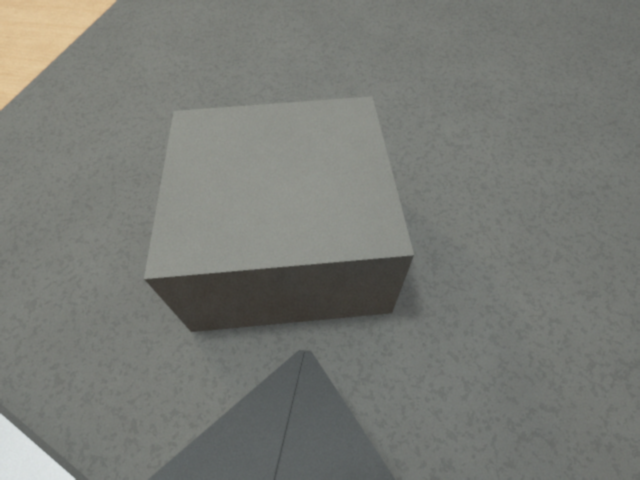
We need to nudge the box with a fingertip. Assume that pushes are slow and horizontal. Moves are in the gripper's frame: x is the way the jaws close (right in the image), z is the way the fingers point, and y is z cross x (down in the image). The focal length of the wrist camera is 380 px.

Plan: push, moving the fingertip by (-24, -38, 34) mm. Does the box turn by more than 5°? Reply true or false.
true

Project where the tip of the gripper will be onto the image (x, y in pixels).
(260, 248)
